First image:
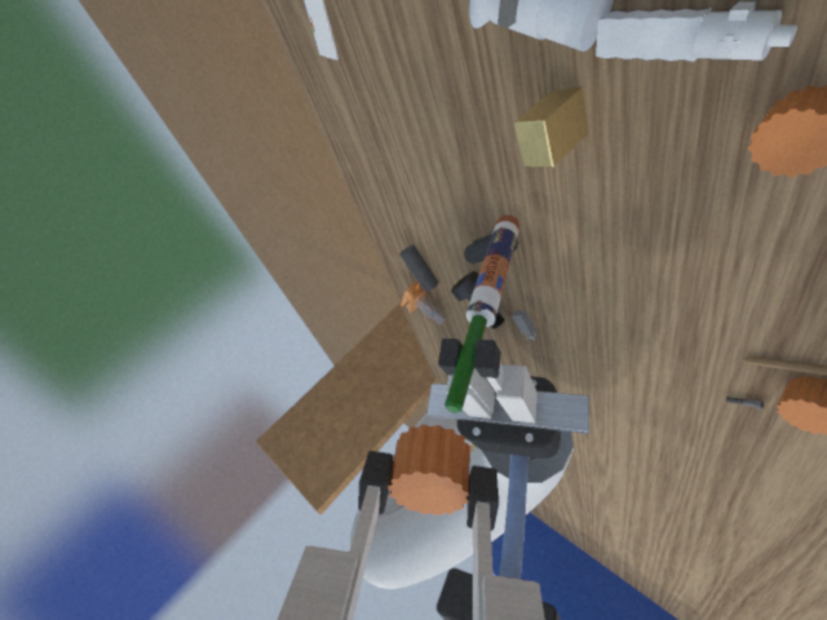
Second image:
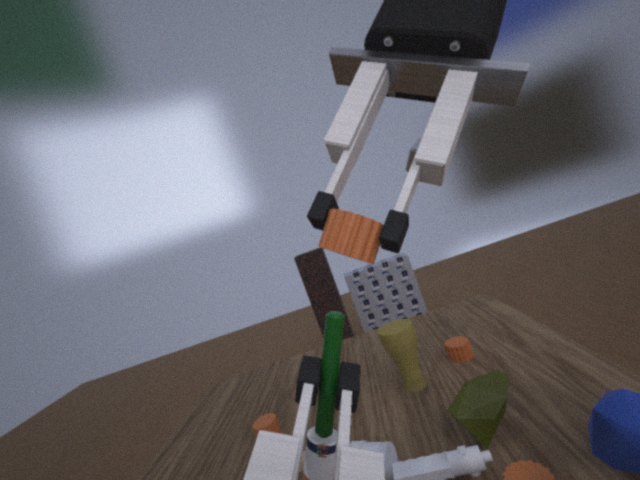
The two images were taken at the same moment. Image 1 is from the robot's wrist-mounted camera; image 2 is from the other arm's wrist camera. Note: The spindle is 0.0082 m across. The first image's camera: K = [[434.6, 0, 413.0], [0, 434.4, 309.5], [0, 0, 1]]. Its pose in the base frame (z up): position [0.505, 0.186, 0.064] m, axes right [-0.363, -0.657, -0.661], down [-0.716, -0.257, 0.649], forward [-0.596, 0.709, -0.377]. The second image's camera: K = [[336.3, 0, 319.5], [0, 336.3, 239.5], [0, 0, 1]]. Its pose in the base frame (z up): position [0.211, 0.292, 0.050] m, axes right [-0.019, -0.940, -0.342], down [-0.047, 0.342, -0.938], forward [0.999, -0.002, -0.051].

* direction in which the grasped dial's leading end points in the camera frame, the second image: [-0.31, 0.95, -0.03]

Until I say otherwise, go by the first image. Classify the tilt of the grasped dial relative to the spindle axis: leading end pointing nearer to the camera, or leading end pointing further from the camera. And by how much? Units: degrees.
further, 10 degrees

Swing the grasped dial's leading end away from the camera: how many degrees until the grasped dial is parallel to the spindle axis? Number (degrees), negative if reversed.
-10

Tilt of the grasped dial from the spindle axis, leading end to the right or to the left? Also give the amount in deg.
left, 9 degrees

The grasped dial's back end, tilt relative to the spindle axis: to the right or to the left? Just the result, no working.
right
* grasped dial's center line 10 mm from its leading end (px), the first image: [430, 471]
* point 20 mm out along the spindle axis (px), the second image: [340, 267]
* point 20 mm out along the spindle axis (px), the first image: [439, 452]
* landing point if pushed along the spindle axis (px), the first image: [450, 393]
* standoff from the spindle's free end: 24.6 mm
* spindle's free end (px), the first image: [452, 409]
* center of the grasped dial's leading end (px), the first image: [433, 447]

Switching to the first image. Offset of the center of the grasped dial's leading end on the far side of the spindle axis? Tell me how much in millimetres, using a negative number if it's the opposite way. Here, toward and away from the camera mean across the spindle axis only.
-12.0

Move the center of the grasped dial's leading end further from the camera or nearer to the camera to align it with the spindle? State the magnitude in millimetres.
further, 12.0 mm
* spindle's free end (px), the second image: [335, 312]
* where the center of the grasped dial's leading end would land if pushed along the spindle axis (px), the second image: [340, 306]
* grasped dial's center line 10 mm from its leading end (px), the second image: [352, 235]
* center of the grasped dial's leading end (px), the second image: [345, 255]
